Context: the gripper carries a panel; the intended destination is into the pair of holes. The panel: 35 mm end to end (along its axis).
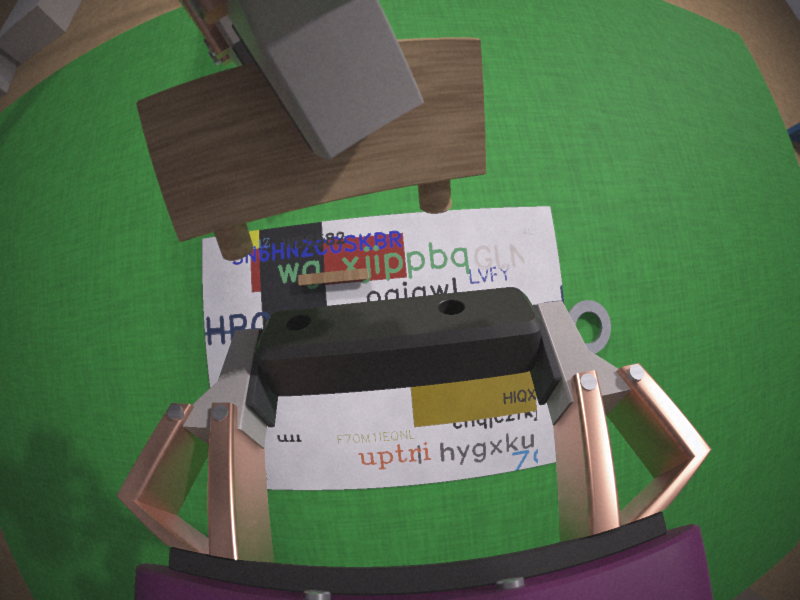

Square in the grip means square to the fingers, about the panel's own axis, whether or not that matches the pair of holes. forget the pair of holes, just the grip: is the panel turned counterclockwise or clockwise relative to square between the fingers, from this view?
clockwise

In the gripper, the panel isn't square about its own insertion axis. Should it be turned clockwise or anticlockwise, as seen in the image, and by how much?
anticlockwise, 9°

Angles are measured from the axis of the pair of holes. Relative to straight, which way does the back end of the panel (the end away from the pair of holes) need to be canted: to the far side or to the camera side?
Far side

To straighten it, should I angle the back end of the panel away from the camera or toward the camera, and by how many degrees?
Away from the camera, 3 degrees

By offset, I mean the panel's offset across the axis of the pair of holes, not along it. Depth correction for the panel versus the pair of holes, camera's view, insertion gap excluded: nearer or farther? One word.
farther

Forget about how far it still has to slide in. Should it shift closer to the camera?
No

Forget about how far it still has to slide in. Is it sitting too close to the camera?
Yes

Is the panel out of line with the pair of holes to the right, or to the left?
left

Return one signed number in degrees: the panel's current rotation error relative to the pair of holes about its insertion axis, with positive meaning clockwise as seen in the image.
-13

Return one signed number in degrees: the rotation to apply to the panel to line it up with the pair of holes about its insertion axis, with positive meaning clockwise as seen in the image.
13

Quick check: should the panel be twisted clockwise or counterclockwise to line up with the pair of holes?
clockwise
